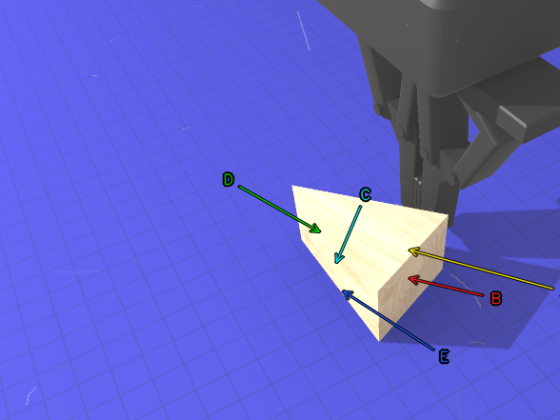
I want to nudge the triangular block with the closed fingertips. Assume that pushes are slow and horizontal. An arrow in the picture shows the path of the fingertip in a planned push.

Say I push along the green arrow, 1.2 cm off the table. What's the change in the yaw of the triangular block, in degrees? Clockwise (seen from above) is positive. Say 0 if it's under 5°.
0
